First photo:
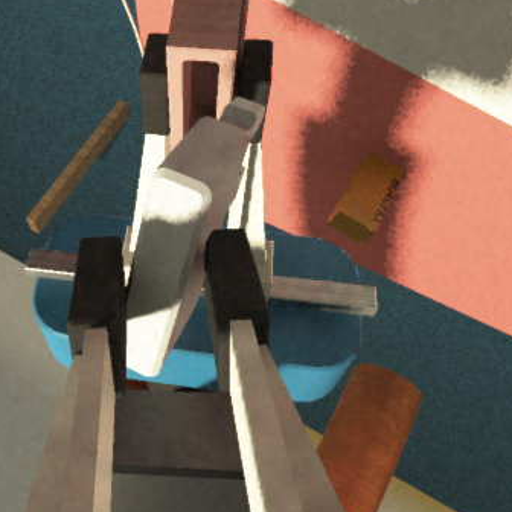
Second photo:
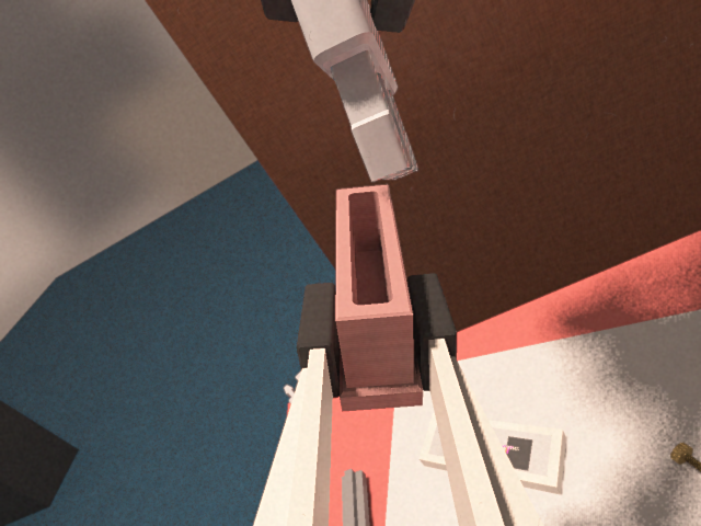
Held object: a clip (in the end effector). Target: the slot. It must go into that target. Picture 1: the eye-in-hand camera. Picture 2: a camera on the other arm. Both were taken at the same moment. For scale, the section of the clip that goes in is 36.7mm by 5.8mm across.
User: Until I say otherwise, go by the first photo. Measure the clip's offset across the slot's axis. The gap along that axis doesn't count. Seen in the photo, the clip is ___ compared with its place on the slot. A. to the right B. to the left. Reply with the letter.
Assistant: A
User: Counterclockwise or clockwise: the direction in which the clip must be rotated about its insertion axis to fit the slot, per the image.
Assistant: counterclockwise
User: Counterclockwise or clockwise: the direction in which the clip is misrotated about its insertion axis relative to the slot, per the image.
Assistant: clockwise
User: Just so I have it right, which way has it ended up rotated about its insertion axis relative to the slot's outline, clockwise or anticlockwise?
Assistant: Clockwise
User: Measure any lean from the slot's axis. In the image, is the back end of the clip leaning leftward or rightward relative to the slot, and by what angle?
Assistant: Leftward, 16°
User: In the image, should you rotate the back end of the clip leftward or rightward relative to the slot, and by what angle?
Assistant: Rightward, 16°
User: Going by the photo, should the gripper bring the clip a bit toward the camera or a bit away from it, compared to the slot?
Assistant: A bit away from the camera, 1 mm.
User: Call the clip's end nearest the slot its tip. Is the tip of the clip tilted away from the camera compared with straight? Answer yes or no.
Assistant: yes
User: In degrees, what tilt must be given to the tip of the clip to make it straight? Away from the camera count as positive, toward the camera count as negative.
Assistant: -30°
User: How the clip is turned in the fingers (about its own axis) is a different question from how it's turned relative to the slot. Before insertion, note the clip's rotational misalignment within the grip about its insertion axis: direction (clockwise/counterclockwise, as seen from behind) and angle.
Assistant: Clockwise, 15°
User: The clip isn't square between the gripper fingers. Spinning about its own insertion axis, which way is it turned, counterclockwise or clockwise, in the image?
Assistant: clockwise
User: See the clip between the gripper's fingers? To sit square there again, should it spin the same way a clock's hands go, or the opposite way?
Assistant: It should spin the opposite way to a clock's hands, by 15°.
